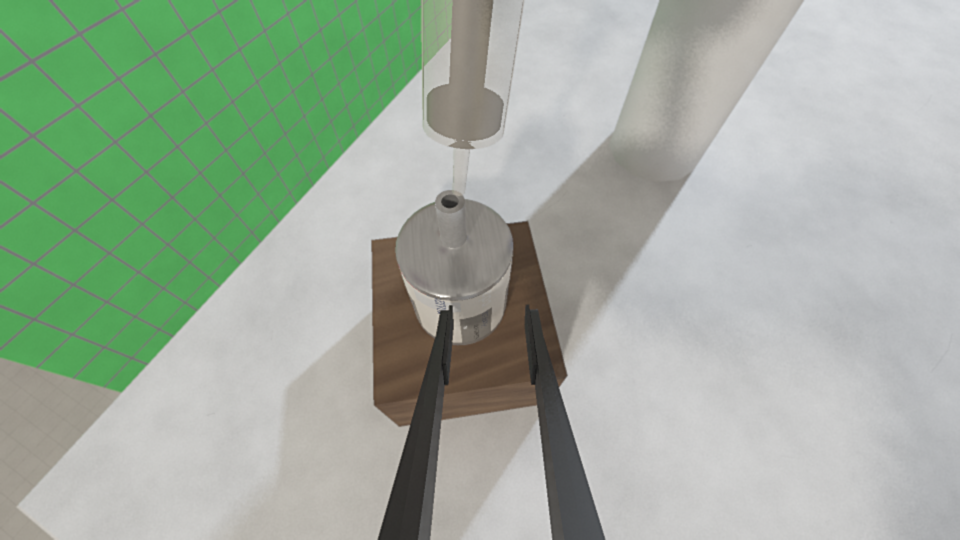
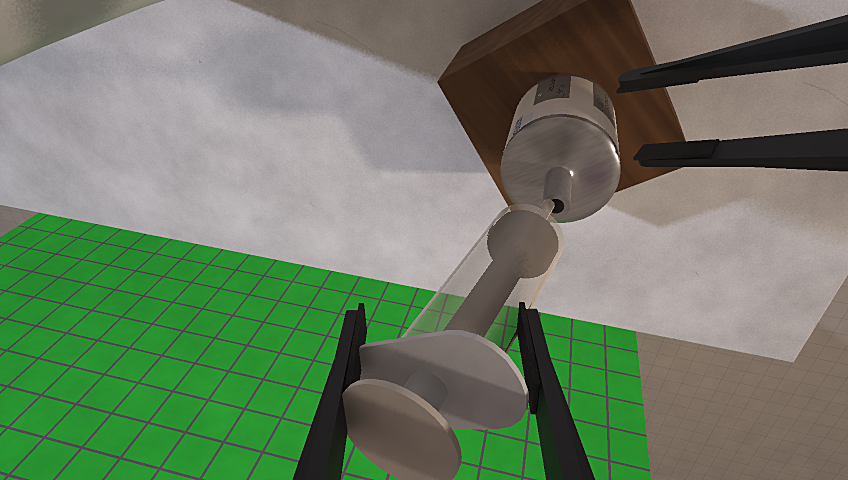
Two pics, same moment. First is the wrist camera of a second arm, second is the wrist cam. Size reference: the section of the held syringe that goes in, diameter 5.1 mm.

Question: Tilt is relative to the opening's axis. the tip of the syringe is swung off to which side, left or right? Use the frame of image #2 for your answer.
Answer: right

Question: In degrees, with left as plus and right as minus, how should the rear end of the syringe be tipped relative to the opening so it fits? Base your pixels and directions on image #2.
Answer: -13.5°

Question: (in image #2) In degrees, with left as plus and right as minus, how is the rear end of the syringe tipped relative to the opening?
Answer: +13.5°

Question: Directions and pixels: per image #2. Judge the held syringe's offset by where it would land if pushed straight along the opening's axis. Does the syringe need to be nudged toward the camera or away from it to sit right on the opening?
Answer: Away from it

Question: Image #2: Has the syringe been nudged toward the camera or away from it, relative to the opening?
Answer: Toward it

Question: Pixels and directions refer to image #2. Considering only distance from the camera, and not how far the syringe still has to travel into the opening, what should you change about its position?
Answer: Move it farther from the camera

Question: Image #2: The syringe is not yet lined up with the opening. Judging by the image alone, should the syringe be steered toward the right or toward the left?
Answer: Toward the right

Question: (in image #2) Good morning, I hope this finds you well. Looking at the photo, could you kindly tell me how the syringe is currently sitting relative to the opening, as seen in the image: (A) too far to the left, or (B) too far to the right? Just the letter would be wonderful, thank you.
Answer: A

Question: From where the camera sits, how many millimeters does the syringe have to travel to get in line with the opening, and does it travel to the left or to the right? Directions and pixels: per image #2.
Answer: 2.4 mm, to the right
